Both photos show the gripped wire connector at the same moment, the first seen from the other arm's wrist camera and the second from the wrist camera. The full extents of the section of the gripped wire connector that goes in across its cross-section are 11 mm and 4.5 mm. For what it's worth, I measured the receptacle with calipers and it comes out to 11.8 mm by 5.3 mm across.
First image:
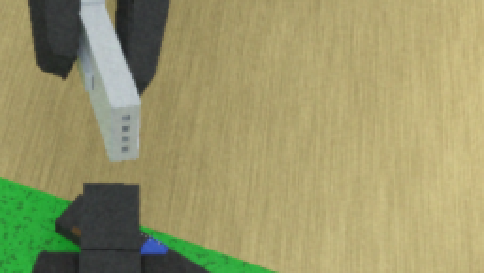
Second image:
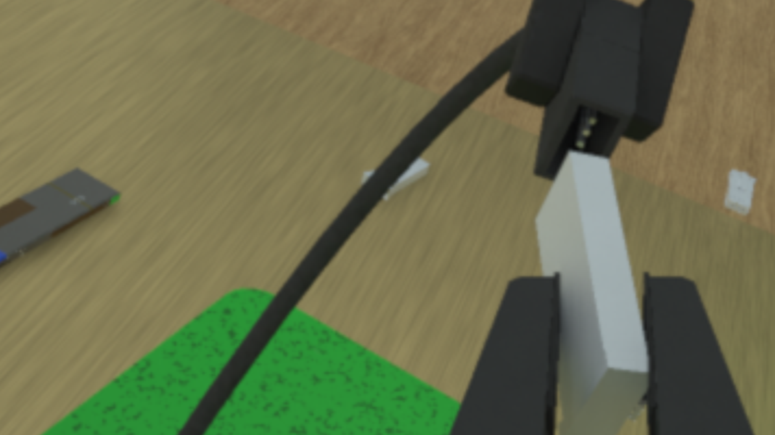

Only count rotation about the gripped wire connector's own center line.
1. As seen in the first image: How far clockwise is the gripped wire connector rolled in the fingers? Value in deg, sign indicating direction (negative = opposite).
-22
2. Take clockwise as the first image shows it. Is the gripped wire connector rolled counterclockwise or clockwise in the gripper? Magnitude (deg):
counterclockwise, 22°
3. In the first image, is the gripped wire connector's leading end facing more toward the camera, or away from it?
toward
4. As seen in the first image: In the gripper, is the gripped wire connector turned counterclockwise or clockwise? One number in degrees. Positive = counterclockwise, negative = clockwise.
22
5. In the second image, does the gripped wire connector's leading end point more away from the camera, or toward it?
away
